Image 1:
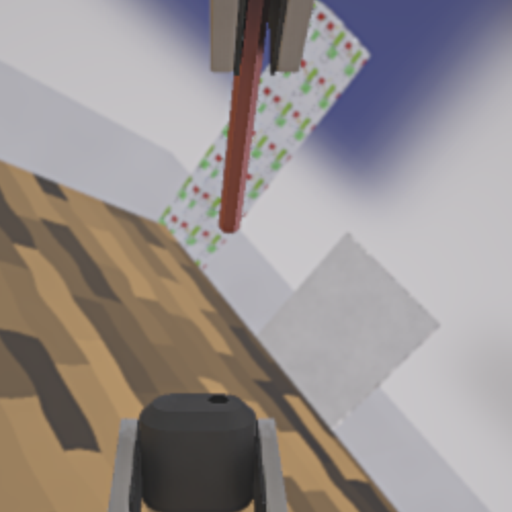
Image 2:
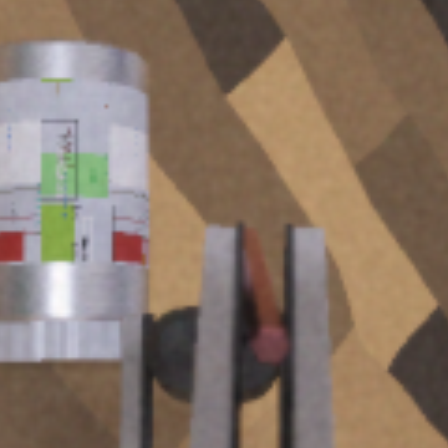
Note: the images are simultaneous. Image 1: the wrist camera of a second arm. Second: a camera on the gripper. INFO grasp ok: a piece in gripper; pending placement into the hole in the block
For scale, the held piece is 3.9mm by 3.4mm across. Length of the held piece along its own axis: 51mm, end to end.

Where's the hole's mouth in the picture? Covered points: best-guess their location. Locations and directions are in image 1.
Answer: [218, 399]

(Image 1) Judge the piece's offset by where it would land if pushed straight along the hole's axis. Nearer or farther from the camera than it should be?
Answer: farther

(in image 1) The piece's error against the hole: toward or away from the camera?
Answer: Away

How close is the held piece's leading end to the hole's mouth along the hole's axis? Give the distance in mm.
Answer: 29.1 mm

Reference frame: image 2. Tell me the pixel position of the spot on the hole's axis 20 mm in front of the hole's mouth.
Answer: [233, 314]

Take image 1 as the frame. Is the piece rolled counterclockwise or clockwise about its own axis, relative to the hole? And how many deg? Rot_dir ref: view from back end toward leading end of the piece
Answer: Unclear from this view: somewhere between 24 degrees clockwise and 11 degrees counterclockwise. I'd look again from closer, or from another side.

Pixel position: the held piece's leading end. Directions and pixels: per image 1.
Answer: [228, 228]

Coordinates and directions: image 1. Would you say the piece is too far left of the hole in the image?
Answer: No

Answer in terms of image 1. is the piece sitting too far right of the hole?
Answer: yes

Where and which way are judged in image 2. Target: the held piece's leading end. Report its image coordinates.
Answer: [246, 238]

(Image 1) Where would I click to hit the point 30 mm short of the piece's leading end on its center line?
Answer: [250, 49]

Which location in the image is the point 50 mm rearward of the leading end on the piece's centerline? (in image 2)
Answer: [270, 345]

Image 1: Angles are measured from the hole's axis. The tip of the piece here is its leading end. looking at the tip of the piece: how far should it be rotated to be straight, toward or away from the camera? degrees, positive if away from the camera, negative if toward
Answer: -26°

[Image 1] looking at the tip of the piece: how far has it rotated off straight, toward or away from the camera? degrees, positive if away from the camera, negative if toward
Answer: +26°

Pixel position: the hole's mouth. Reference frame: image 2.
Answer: [236, 338]

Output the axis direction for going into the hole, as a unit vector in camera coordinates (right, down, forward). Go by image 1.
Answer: [0.00, 0.90, 0.43]

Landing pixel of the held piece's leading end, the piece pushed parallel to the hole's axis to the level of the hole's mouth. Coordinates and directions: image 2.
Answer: [248, 284]

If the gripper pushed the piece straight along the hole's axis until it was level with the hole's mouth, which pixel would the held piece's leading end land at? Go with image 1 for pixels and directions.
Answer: [225, 381]

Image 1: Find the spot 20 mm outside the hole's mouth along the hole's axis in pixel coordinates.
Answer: [220, 292]

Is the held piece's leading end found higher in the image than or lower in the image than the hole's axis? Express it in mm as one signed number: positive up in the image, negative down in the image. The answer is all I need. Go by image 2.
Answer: 8.5

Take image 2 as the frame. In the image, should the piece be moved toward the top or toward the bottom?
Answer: Bottom

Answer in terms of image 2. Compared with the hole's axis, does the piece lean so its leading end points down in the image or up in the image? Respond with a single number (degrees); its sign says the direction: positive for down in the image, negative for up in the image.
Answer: -26

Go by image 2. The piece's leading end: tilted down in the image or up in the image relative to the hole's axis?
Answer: up
